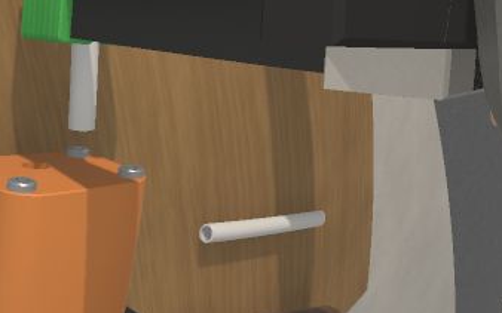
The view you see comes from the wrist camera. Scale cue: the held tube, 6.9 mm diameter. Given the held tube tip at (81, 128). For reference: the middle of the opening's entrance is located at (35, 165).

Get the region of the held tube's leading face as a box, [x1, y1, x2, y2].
[68, 125, 94, 131]
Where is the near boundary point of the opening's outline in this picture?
(34, 169)
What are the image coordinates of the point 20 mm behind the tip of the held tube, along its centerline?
(85, 50)
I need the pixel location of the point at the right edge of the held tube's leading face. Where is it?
(94, 128)
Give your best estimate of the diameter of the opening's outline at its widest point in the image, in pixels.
28 px
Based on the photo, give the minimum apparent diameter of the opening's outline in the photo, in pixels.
7 px
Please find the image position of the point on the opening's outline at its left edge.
(21, 164)
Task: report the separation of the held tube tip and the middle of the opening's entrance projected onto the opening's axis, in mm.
10 mm
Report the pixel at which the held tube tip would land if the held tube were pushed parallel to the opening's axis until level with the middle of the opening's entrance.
(77, 165)
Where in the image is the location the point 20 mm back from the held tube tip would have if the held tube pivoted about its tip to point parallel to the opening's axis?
(87, 49)
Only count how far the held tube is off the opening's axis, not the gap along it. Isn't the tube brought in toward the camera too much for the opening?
No
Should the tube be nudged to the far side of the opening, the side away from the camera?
No
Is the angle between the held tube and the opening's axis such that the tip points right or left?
right
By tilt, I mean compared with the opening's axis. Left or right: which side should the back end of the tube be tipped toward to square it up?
Right
